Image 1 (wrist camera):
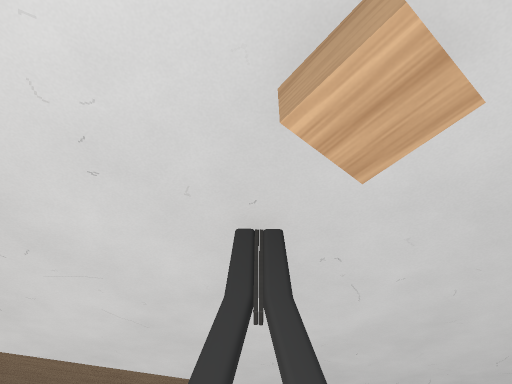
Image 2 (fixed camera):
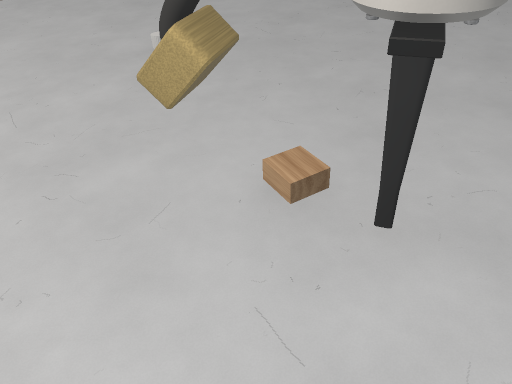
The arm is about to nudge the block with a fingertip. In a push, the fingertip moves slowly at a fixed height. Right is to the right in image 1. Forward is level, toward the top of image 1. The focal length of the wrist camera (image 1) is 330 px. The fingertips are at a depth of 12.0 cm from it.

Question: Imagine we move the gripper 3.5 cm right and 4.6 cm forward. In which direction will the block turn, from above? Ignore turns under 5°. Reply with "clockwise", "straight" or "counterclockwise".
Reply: counterclockwise
